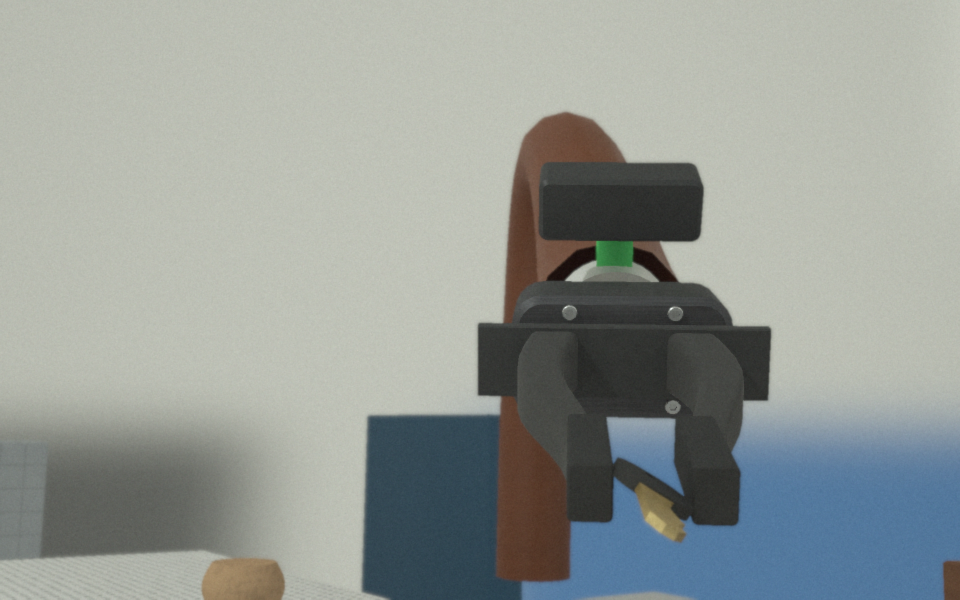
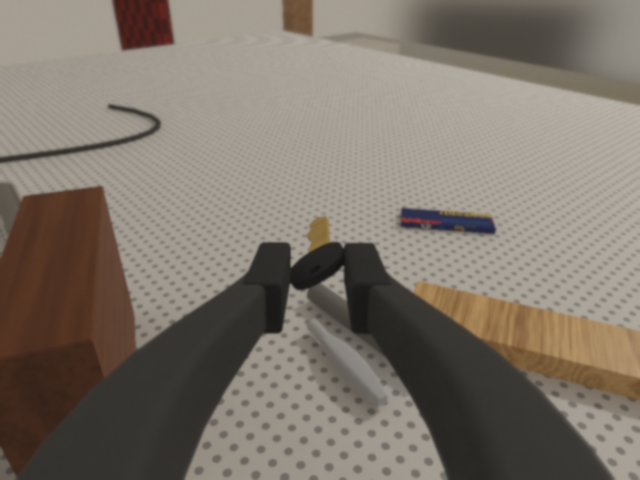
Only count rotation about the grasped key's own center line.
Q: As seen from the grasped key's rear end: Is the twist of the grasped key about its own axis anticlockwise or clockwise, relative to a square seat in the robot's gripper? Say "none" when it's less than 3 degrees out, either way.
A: anticlockwise

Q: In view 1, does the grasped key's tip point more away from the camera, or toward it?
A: toward

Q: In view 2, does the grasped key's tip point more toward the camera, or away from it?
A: away

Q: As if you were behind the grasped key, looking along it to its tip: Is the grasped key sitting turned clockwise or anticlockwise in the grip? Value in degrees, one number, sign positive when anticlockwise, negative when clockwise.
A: 31

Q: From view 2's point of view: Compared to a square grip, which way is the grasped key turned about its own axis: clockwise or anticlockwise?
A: anticlockwise
